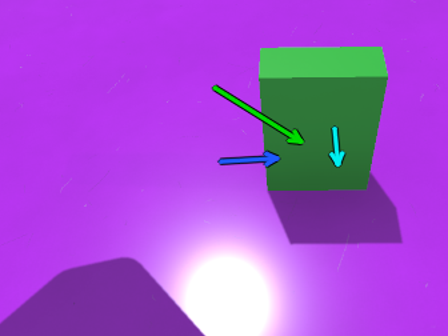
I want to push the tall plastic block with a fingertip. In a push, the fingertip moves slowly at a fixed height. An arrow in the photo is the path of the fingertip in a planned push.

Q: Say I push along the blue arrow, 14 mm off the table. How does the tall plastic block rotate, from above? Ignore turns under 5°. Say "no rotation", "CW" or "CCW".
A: no rotation
